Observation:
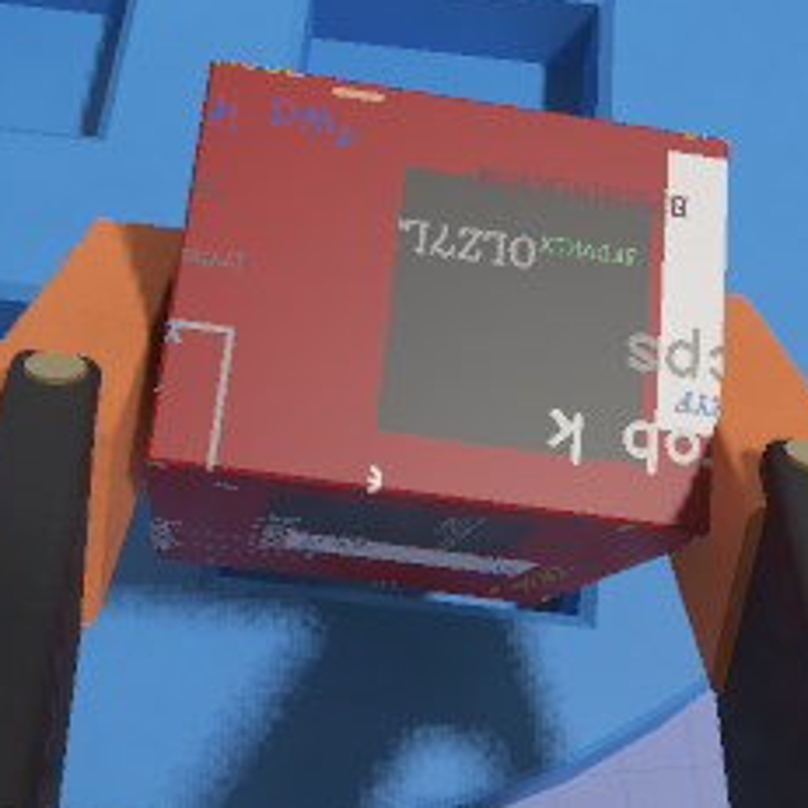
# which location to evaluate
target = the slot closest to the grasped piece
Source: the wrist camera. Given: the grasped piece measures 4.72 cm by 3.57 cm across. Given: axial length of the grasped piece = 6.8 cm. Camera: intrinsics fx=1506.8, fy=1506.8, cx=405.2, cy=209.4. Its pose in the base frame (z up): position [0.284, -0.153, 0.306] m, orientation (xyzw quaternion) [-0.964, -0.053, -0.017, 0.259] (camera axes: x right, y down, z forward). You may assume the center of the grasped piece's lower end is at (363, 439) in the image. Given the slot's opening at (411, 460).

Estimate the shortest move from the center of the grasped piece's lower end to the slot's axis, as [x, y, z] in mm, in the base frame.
[6.8, 3.0, 0.0]

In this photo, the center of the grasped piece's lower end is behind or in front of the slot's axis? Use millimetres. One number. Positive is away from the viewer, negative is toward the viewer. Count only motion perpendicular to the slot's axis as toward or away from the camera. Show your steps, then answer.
Leading end at (363, 439), slot at (411, 460)
Gap along the axis ≈ 13.7 mm
Pushed straight in, it lands at (359, 476)
Its miss has a component of 22.8 px toward the viewer
Scale that way ≈ 7.02 px/mm
Offset = 22.8 / 7.02 = 3.2 mm
So: -3.2

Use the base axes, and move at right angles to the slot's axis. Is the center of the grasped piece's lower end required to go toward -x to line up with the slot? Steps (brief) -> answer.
Move to the right ≈ 6.7 mm, along [1.00, -0.03, 0.00]
Move away from the viewer ≈ 3.3 mm, along [0.03, 1.00, 0.00]
x: 6.7 × 1.0 + 3.3 × 0.03 = 6.8 mm
So: no

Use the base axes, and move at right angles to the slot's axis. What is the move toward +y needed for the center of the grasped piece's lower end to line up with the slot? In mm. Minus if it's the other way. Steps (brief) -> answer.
Move to the right ≈ 6.7 mm, along [1.00, -0.03, 0.00]
Move away from the viewer ≈ 3.3 mm, along [0.03, 1.00, 0.00]
y: 6.7 × -0.03 + 3.3 × 1.0 = 3.1 mm
So: 3.1

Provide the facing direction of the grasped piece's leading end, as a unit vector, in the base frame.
[-0.10, 0.17, -0.98]

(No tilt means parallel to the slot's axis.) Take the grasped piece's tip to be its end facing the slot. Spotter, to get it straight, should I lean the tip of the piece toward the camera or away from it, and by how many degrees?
Toward the camera, 10°

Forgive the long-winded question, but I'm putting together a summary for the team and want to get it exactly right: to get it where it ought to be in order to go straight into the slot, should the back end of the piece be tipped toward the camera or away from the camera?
Away
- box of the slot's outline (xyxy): [216, 321, 590, 612]
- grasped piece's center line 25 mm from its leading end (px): (389, 397)
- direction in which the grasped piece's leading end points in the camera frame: [-0.14, 0.33, 0.93]
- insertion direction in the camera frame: [-0.06, 0.50, 0.87]
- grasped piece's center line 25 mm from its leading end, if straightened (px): (371, 358)
